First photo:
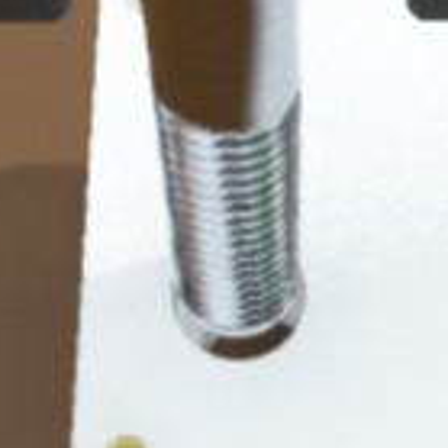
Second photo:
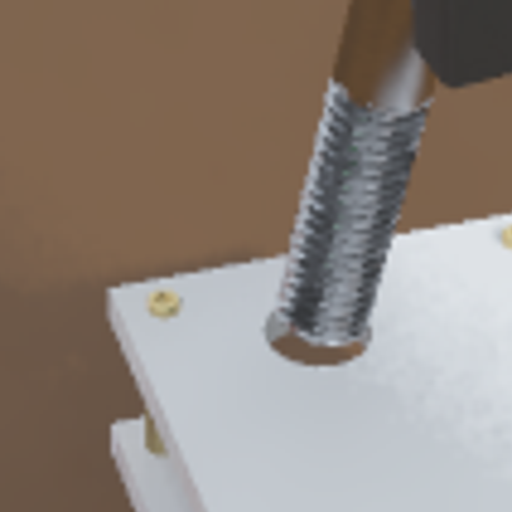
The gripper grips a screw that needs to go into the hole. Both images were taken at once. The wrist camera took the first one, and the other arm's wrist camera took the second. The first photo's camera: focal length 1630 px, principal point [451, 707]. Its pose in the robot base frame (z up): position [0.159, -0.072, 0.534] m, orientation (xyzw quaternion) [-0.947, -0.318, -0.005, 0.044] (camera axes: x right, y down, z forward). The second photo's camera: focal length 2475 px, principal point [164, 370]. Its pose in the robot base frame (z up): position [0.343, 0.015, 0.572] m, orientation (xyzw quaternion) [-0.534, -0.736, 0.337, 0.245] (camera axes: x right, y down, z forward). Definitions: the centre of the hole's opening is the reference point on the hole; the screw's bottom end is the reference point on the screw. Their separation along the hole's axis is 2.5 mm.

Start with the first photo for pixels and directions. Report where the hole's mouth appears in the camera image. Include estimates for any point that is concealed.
[238, 294]
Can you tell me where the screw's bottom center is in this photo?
[237, 283]
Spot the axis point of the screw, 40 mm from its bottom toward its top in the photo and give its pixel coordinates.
[223, 24]
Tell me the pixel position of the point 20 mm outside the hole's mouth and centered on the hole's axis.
[217, 217]
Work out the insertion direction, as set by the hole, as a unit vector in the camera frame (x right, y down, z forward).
[-0.04, 0.08, 1.00]
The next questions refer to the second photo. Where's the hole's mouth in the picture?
[318, 331]
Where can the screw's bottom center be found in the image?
[321, 315]
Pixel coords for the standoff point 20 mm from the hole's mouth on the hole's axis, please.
[325, 199]
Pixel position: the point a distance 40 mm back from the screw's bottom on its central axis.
[393, 43]
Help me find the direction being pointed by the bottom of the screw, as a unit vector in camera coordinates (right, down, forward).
[-0.16, 0.74, 0.66]
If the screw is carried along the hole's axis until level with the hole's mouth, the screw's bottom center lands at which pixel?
[320, 331]
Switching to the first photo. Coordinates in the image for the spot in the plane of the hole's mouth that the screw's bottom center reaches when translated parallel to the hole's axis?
[239, 292]
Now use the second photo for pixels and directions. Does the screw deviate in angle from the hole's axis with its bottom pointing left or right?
Left
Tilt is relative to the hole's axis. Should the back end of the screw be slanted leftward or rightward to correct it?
It should be slanted leftward.
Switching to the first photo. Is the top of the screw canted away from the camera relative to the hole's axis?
Yes
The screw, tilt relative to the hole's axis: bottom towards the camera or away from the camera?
Towards
